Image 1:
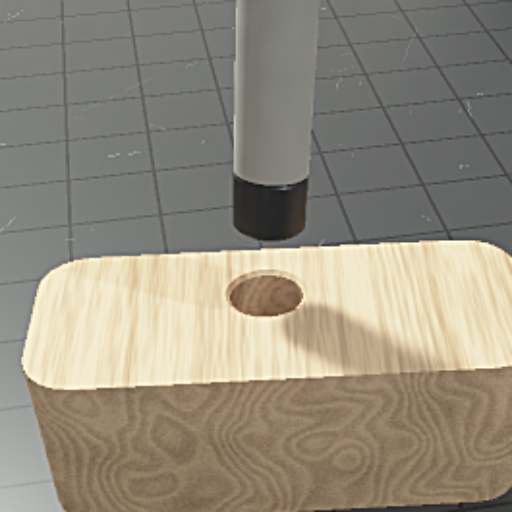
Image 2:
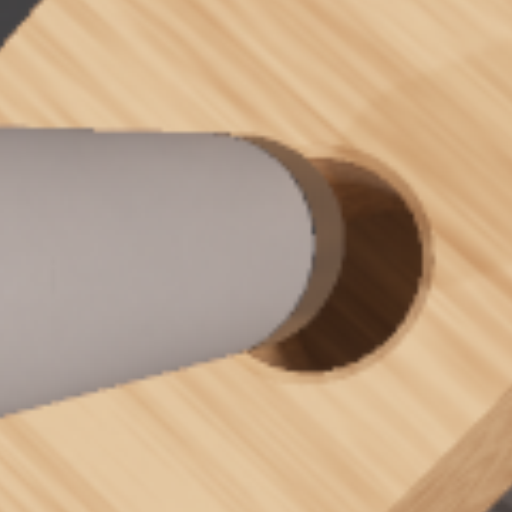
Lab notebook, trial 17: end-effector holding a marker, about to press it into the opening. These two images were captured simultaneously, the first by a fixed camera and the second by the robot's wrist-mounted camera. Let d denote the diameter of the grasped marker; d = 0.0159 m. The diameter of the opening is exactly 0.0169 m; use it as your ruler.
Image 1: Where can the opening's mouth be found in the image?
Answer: (266, 292)
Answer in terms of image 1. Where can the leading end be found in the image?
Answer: (268, 227)
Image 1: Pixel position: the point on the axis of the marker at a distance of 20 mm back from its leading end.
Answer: (272, 136)
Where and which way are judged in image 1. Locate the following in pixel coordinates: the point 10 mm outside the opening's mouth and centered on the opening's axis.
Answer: (264, 255)
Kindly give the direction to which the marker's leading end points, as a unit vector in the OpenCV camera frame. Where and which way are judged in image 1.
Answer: [-0.06, 0.79, 0.61]
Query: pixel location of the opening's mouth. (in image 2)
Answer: (310, 264)
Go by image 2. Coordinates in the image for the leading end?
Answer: (237, 243)
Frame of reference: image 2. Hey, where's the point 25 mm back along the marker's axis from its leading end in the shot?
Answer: (157, 252)
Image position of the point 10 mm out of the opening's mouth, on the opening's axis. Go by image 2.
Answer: (283, 250)
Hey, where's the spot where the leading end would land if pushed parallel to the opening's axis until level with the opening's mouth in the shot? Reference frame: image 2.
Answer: (287, 268)
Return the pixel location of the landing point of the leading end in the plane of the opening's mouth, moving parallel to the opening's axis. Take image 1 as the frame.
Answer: (272, 295)
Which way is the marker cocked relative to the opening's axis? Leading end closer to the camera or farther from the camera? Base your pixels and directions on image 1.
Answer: Closer
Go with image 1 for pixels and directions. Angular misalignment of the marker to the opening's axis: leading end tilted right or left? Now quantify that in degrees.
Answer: 5° left
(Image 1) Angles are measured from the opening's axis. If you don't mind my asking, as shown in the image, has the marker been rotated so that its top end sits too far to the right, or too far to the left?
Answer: Its top end sits 5° too far to the right.
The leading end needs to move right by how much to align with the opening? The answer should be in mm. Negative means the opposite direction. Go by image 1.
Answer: -1.4
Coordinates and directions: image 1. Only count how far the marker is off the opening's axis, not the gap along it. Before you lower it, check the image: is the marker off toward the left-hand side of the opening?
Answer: No
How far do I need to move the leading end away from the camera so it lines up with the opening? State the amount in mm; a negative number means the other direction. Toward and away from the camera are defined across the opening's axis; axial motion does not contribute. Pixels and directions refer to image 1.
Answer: 1.1
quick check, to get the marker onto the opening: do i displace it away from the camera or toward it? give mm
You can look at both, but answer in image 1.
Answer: away from the camera, 1.1 mm
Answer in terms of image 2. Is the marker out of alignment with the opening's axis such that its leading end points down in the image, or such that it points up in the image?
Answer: Up
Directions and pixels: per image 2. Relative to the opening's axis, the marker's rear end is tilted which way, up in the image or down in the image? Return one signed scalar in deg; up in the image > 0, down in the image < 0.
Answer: -8
